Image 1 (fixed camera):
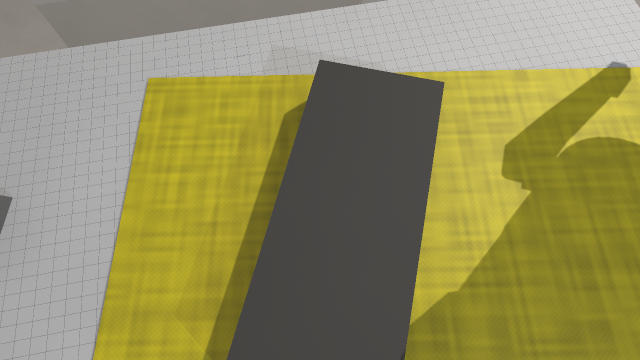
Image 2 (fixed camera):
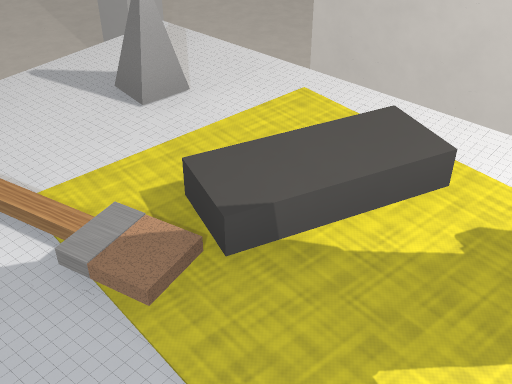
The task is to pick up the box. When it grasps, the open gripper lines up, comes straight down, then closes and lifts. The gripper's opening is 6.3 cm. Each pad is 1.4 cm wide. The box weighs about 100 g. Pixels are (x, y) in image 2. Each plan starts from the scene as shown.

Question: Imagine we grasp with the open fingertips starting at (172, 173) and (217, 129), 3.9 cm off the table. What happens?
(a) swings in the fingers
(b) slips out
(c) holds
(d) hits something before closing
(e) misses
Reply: e

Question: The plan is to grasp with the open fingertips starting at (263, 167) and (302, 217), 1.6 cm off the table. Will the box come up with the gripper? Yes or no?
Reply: No
